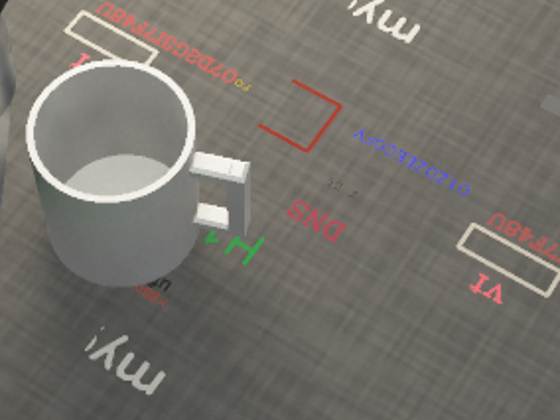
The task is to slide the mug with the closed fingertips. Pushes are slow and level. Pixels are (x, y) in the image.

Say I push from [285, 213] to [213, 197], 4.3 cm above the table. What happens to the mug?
It slides along with almost no turn.
